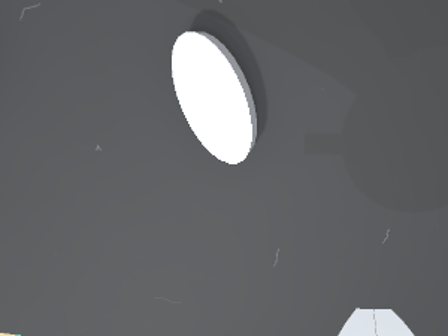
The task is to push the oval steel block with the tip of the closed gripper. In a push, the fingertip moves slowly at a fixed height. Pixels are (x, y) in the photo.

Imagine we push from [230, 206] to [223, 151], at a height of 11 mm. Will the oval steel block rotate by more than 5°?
No
